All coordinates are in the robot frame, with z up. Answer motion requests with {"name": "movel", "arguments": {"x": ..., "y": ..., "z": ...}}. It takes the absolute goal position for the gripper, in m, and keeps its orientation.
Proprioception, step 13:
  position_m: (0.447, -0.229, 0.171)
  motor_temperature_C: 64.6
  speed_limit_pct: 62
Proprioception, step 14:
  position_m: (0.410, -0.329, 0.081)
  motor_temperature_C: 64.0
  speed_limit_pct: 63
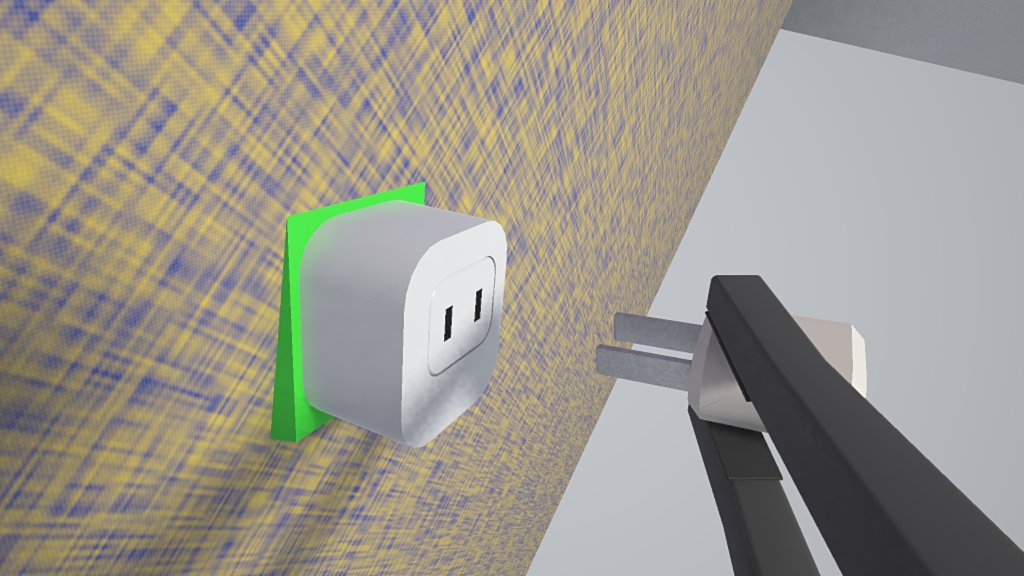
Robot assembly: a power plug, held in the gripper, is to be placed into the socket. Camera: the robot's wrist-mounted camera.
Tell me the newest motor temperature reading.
64.0 C
